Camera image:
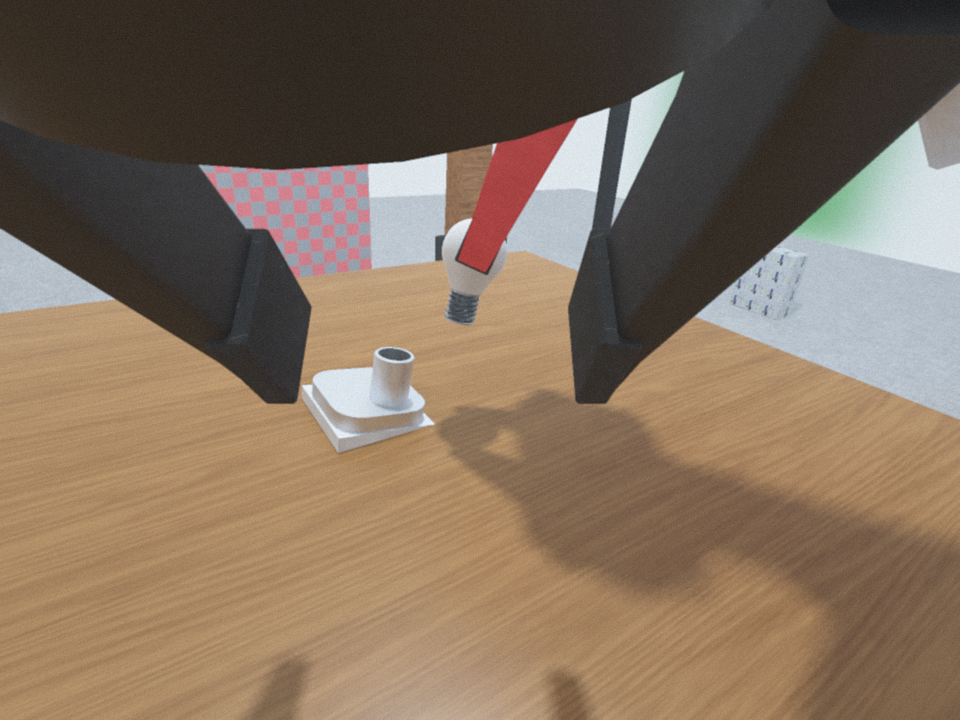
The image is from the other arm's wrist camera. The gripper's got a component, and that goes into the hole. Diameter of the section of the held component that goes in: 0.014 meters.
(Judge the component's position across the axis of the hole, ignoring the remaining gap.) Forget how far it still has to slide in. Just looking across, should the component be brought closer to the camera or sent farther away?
closer

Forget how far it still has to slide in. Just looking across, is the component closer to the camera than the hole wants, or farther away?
farther away

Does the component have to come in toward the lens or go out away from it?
in

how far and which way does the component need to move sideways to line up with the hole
25.5 mm left

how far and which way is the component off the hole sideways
25.5 mm right

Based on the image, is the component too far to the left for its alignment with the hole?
No

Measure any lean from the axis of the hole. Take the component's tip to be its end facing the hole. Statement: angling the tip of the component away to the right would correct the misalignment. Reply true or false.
true

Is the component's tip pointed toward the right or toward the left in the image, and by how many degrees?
Toward the left, 3°
